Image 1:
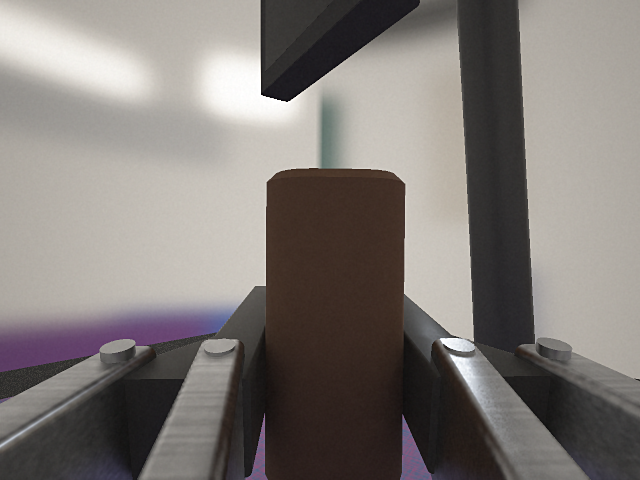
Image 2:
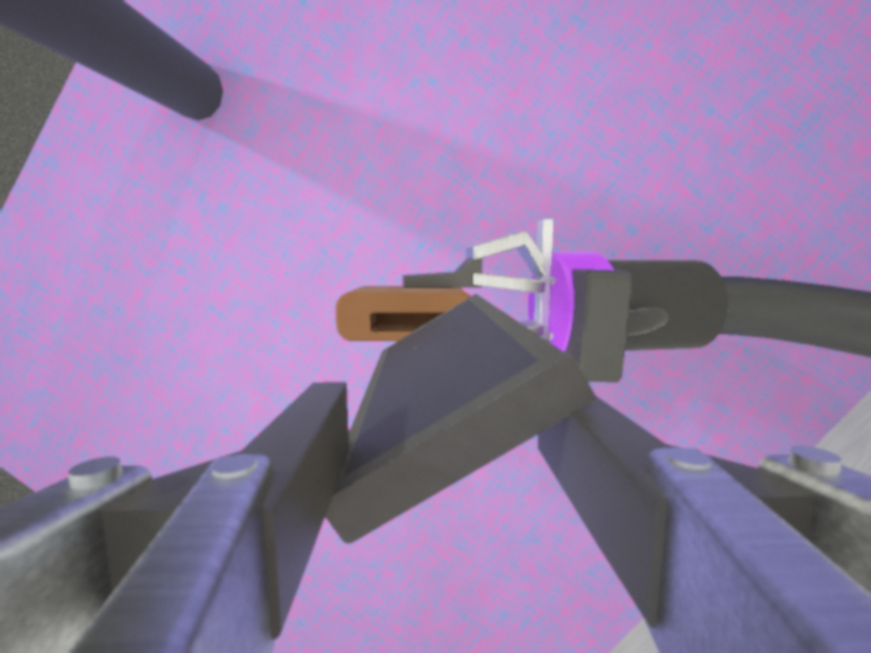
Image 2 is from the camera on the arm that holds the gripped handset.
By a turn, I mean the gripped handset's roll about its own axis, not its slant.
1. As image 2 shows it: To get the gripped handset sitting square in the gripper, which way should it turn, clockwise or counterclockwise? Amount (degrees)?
clockwise, 31°
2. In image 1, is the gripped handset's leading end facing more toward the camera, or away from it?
toward
